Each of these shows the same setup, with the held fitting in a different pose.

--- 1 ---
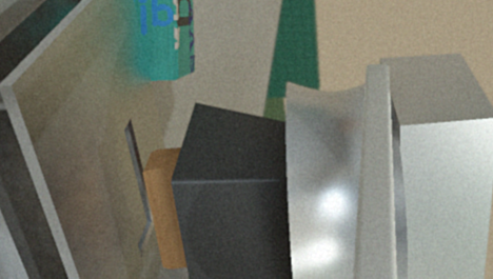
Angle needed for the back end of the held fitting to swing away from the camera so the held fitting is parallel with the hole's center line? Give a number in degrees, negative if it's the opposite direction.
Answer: -3

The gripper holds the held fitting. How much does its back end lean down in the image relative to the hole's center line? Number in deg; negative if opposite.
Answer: -3

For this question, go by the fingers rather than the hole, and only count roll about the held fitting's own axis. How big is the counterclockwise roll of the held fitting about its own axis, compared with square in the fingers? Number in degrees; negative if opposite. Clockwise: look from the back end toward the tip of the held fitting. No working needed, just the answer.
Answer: -4

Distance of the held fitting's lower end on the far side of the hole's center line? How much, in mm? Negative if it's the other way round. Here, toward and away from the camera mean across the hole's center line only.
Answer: -2.4

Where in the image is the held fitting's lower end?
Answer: [156, 211]

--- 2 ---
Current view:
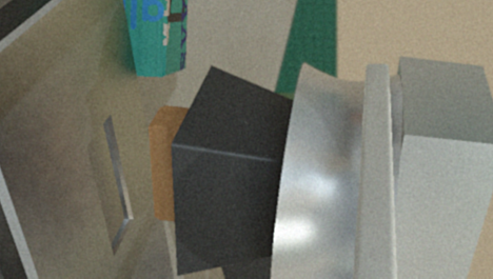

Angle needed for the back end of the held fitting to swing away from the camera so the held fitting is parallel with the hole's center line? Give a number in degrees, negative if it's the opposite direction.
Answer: -3

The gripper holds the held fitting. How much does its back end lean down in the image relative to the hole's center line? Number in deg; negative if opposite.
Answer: 4

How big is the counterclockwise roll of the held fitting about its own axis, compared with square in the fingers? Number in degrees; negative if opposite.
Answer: 0

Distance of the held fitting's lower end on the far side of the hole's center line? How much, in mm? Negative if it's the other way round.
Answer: 0.3

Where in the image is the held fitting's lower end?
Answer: [157, 163]

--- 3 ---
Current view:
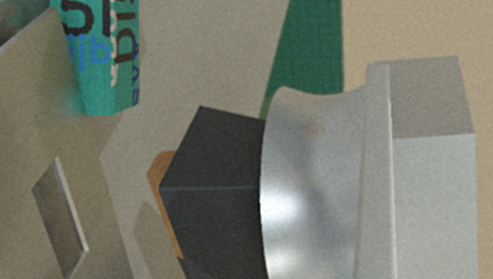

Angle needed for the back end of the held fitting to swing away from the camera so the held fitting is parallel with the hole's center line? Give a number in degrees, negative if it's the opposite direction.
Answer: 5

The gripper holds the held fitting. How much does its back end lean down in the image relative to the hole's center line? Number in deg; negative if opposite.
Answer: -4

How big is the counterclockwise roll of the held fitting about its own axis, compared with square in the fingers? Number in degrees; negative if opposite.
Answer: 0

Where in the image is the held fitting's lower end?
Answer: [167, 206]

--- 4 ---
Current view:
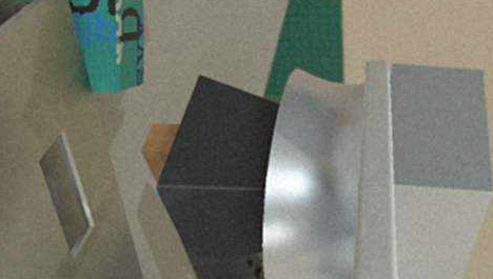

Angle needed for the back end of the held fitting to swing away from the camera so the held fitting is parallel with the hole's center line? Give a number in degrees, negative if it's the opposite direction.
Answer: 0

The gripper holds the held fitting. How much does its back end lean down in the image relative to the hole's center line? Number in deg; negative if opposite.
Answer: 4

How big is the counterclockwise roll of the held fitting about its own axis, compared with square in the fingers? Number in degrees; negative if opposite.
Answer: 17

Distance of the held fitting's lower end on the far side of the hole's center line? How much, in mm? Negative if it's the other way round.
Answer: -6.5

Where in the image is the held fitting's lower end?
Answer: [161, 169]
